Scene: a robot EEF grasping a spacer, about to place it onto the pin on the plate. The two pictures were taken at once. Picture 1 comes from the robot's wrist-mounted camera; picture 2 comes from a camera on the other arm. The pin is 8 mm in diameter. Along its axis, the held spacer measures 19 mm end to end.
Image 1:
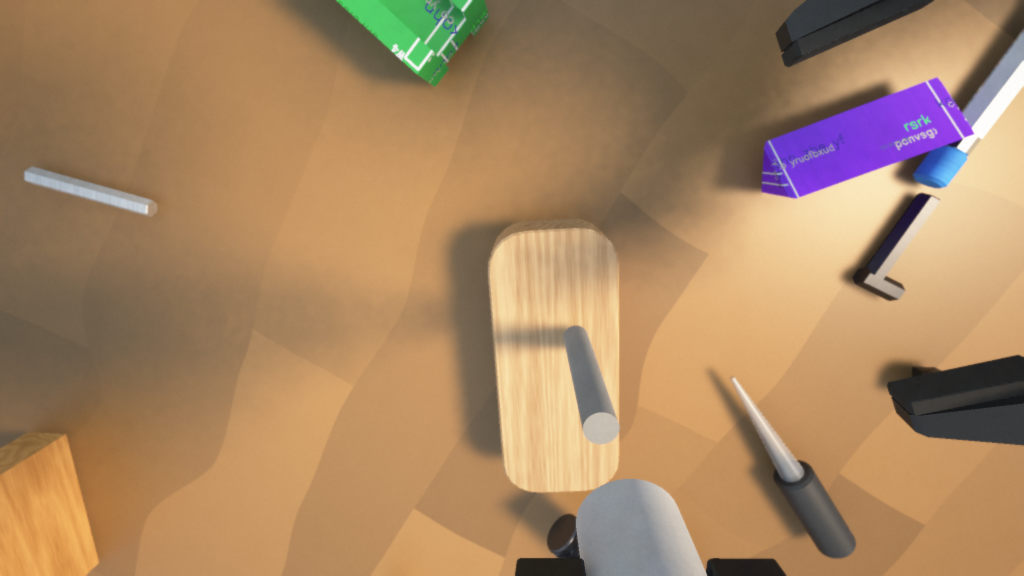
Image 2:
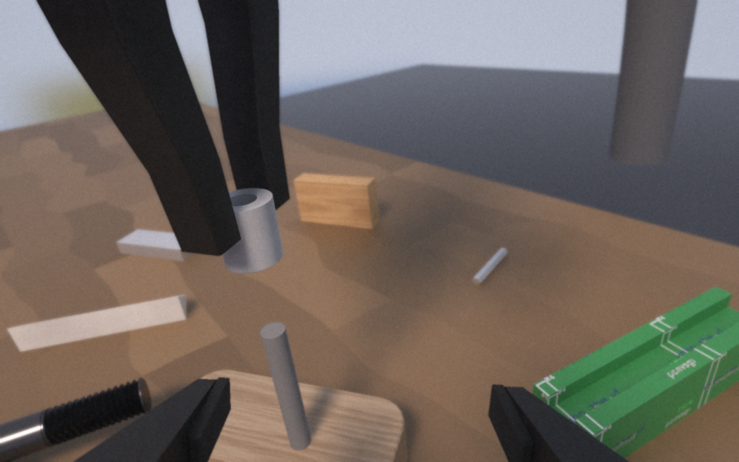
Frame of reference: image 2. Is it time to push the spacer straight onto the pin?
Yes. It's lined up and straight, so push it straight on.
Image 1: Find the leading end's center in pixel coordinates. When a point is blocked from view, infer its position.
(627, 521)
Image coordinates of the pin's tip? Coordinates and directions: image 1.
(601, 428)
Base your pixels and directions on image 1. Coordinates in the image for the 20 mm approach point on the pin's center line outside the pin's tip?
(618, 492)
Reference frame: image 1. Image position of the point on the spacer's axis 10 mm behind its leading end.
(641, 573)
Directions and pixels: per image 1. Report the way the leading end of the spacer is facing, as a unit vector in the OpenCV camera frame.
[0.03, -0.26, 0.96]
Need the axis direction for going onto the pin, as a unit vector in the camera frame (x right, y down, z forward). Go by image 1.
[0.02, -0.28, 0.96]
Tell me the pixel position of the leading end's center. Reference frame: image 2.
(254, 258)
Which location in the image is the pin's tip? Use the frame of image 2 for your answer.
(272, 330)
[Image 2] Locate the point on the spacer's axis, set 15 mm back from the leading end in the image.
(244, 211)
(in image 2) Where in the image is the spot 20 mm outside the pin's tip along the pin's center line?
(259, 277)
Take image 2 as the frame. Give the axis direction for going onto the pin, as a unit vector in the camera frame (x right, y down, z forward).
[0.10, 0.88, 0.46]
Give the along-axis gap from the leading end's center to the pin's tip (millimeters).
26.8 mm
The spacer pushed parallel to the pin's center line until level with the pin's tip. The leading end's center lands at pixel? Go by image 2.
(272, 330)
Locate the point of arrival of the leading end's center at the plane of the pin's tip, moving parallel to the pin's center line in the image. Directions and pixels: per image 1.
(601, 428)
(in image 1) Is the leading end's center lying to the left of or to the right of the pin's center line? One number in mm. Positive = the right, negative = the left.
0.1
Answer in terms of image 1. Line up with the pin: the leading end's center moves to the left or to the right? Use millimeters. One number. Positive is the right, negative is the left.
-0.1
